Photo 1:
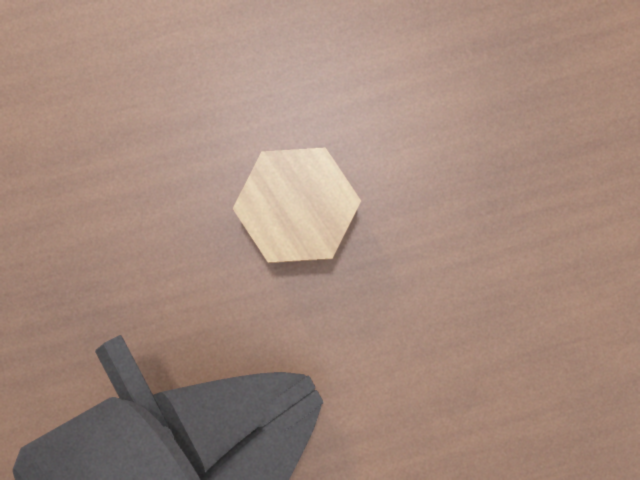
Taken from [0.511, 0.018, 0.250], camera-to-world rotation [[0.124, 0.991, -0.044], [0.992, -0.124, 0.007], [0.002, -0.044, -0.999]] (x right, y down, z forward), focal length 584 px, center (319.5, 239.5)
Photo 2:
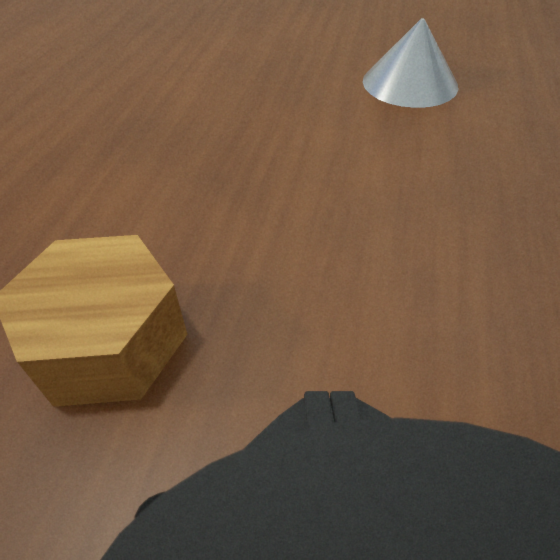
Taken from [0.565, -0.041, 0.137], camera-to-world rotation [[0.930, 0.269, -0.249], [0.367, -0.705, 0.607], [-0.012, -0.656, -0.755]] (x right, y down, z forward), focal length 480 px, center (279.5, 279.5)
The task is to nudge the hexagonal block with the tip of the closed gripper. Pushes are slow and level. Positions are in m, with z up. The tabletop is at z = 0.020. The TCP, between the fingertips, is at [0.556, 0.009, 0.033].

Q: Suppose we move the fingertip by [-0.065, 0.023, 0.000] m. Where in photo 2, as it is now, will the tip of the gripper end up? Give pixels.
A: [142, 269]

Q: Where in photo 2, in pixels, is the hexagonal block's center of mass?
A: [96, 317]

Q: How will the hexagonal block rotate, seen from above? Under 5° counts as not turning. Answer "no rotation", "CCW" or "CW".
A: CCW
